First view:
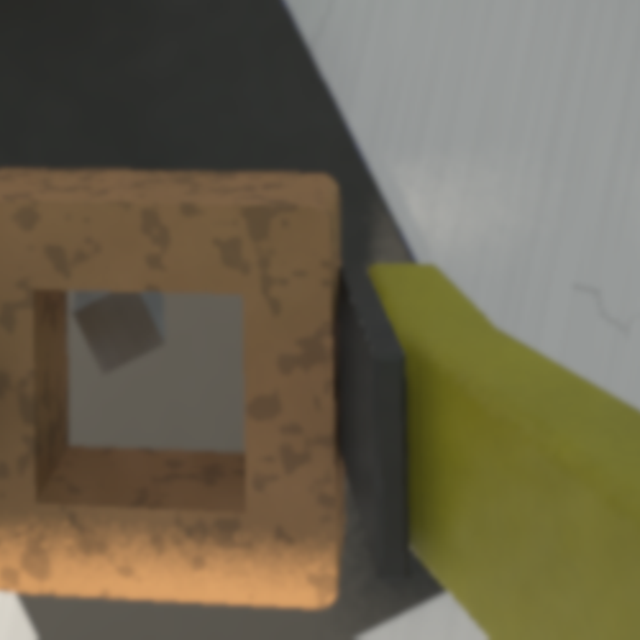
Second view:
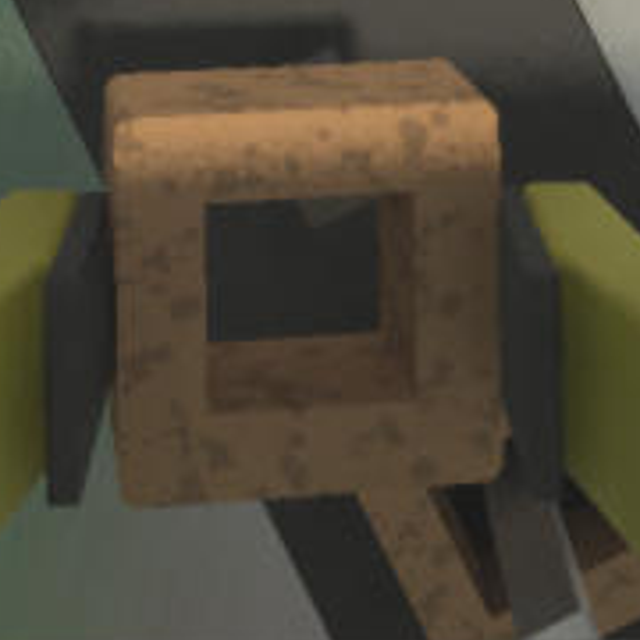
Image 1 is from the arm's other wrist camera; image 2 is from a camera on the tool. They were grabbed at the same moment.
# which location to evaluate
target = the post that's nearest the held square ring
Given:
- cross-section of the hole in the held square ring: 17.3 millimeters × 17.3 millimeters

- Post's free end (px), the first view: (118, 328)
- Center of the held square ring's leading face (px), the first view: (163, 350)
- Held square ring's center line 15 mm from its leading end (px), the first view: (138, 399)
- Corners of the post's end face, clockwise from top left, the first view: (72, 312), (134, 281), (165, 343), (103, 375)
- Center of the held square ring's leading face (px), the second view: (284, 242)
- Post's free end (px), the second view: (327, 183)
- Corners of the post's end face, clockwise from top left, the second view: (281, 168), (343, 136), (374, 199), (312, 230)
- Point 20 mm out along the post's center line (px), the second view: (332, 245)
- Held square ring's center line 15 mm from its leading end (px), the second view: (311, 302)
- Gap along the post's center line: 13 mm
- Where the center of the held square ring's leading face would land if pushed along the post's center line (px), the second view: (284, 202)
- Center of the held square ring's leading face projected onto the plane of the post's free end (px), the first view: (161, 308)

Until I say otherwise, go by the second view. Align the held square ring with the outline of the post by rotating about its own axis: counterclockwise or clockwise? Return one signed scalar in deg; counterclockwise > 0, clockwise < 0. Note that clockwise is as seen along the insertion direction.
26

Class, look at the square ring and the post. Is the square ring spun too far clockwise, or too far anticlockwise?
clockwise

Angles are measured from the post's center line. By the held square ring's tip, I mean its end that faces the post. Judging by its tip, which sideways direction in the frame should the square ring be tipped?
Right

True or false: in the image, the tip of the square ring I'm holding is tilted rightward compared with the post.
False

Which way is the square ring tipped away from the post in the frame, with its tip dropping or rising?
rising

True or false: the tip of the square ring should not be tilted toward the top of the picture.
True

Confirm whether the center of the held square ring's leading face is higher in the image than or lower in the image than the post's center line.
Lower

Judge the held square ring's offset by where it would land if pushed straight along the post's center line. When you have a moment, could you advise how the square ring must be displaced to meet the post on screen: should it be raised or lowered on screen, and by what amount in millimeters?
Raised, 2 mm
